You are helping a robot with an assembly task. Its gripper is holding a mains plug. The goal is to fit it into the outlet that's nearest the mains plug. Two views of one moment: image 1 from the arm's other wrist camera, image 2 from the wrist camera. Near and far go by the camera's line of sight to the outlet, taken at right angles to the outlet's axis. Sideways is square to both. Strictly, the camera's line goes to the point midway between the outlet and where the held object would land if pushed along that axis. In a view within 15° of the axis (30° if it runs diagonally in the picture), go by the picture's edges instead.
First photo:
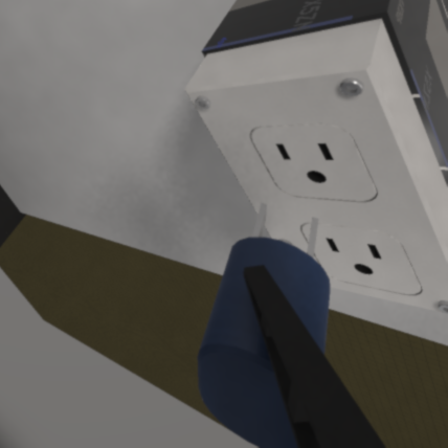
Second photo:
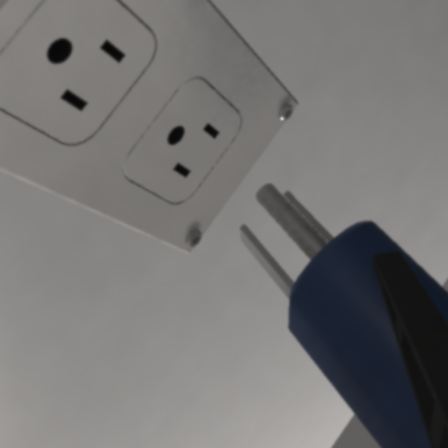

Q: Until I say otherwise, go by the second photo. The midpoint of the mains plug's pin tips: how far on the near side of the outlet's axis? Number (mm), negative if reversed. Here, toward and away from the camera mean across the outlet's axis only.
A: 1
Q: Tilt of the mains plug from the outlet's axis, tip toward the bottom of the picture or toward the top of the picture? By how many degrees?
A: 8° up
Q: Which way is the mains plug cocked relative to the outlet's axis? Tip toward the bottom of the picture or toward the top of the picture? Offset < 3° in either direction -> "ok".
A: Up
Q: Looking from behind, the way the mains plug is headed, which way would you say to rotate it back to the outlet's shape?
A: Counterclockwise.
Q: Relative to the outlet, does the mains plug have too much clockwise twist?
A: Yes.
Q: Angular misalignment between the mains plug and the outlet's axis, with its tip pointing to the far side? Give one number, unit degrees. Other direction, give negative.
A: -6
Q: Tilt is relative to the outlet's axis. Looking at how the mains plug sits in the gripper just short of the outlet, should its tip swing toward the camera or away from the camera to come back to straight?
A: Its tip should swing 6° away from the camera.
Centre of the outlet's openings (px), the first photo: (309, 163)
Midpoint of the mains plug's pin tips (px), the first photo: (286, 230)
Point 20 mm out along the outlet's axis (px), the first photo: (294, 212)
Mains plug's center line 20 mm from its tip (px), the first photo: (274, 289)
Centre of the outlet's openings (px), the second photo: (187, 143)
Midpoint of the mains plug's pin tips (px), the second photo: (263, 203)
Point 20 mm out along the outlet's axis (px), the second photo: (243, 191)
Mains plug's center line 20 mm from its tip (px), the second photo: (333, 281)
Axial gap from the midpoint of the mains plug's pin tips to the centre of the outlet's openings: 26 mm
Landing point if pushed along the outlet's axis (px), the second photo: (188, 140)
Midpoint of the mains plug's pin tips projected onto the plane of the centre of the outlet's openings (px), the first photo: (307, 165)
